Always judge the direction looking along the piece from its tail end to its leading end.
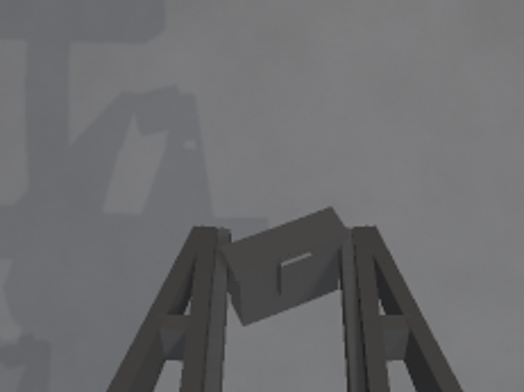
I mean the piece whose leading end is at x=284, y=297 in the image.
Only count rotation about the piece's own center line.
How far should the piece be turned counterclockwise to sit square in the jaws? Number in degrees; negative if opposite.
-25

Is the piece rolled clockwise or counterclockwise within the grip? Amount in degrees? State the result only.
counterclockwise, 25 degrees
